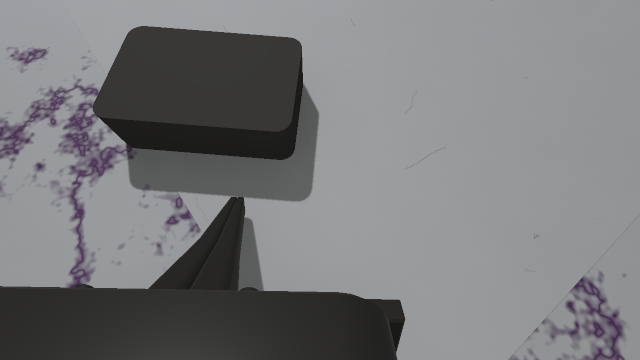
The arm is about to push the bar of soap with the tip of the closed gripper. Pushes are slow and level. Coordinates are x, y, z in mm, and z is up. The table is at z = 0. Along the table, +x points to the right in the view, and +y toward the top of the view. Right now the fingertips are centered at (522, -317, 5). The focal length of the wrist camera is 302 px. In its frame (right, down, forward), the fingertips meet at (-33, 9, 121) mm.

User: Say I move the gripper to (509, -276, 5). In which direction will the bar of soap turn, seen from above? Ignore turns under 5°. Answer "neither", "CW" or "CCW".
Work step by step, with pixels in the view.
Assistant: The push goes from (238, 203) to (219, 118).
In the view, it goes mostly up.
The center of mass is at (212, 92). Projected to the push's height, it's at (216, 101).
The push's line passes through the center of mass.
Pushing up, through the center of mass, slides it with almost no turn.
Answer: neither

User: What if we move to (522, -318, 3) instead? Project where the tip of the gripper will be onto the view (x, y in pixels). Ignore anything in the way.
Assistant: (239, 208)
